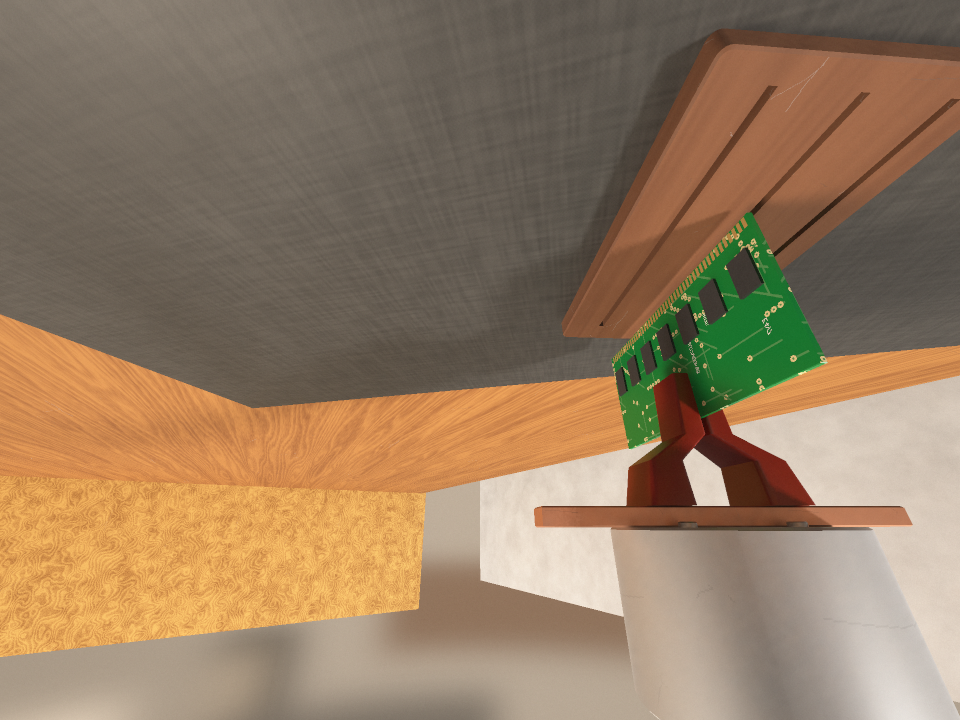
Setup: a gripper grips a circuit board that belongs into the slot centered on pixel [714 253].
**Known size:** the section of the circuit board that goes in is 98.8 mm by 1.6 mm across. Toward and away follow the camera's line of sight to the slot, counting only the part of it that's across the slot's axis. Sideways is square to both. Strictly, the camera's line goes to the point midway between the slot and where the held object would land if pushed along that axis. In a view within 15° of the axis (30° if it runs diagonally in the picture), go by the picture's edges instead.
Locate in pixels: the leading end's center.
(660, 308)
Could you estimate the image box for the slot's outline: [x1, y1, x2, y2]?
[644, 102, 861, 325]
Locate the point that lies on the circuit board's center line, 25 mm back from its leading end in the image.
(675, 360)
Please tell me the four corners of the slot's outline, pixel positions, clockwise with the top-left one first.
(852, 102), (861, 102), (649, 325), (644, 325)
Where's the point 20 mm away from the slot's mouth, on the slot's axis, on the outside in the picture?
(733, 299)
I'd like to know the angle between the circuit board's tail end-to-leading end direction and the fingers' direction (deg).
0°
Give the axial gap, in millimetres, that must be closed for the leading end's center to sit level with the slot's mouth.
3.0 mm
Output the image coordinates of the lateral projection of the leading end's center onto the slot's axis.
(717, 260)
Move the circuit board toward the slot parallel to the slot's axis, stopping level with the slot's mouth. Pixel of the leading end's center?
(658, 302)
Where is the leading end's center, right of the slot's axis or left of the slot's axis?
Left
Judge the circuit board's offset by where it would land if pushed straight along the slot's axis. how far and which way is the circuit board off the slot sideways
22.5 mm left
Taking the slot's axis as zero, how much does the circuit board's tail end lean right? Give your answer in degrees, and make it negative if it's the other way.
0
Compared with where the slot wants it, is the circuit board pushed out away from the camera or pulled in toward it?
Pushed out
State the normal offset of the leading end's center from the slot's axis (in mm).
29.8 mm
